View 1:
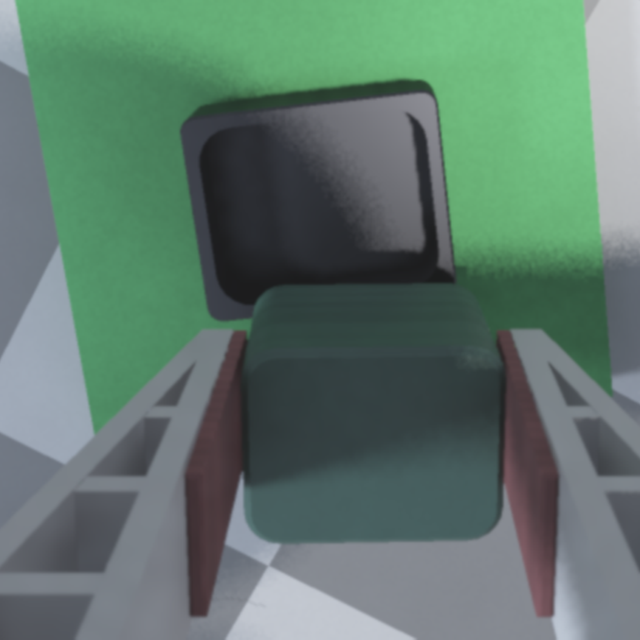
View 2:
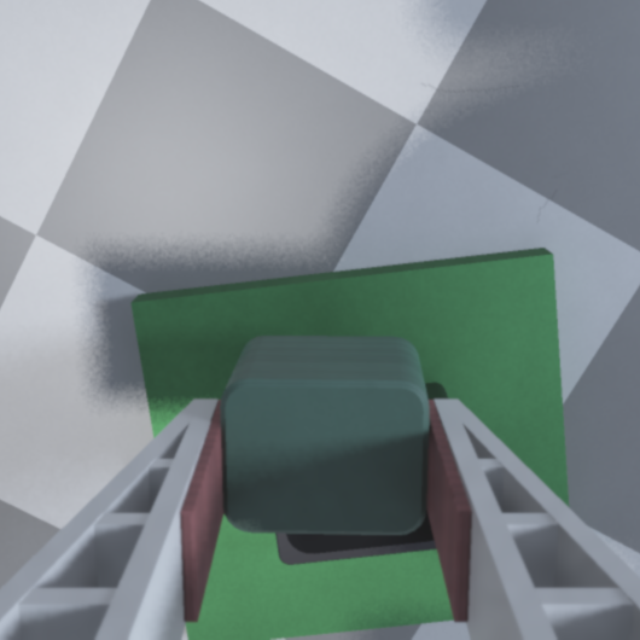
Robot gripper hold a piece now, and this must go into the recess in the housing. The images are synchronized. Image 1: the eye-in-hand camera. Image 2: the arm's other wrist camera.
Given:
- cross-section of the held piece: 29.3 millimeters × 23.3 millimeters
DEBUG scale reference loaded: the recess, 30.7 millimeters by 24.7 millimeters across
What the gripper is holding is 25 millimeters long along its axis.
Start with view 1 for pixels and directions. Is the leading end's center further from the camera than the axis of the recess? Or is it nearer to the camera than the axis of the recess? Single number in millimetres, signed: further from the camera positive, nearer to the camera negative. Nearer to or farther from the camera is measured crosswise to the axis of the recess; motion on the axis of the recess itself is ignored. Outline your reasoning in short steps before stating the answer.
View 1: leading end at [367, 368], recess at [320, 209]
View 2: leading end at [329, 402], recess at [364, 485]
Let g be the gap along the axis, d the offset away from view 1's camera, and s the offset to the right in view 1
s ≈ 7.9 mm
In view 1 it looks 19.3 mm out along the axis: 0.23 g + 0.97 d - 0.1 s = 19.3
In view 2 it looks -14.2 mm out along the axis: 0.41 g - 0.9 d - 0.16 s = -14.2
Solving: g = 9.2 mm, d = 18.5 mm
Final answer: 18.5
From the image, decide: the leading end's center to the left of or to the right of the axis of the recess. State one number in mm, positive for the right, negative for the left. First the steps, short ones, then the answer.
Leading end at [367, 368], recess at [320, 209]
Gap along the axis ≈ 9.3 mm
Pushed straight in, it lands at [367, 344]
Its miss has a component of 57.6 px to the right
Scale that way ≈ 7.31 px/mm
Offset = 57.6 / 7.31 = 7.9 mm
Final answer: 7.9
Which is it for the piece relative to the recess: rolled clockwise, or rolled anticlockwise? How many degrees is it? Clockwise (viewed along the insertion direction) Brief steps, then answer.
Across its leading end, its midline runs from [261, 369] to [471, 366]
Matched to the recess, that would run from [262, 381] to [471, 355]
So it's rolled about 7° clockwise
Final answer: Clockwise, 7°
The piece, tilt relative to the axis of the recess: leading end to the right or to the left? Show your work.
Leading end at [367, 368]
20 mm back along its center line: [372, 429]
If it were straight, that would be at [366, 429]
The difference has a component of 6.1 px to the right
At about 8.69 px/mm, that's 6.1 / 8.69 = 0.7 mm
Its back end leans asin(0.7 / 20) = 2° that way, so its leading end points to the left
Final answer: Left
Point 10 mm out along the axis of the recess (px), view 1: [317, 226]
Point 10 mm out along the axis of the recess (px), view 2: [366, 509]
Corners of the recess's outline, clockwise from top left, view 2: [271, 431], [442, 412], [454, 538], [289, 556]
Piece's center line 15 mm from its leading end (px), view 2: [326, 434]
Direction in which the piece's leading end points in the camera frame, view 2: [0.04, -0.23, 0.97]
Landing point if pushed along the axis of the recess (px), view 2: [329, 385]
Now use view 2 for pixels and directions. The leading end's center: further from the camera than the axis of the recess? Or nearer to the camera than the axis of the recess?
Nearer
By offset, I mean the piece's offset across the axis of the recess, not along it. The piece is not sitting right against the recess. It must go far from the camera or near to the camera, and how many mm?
Far from the camera, by 19.5 mm.
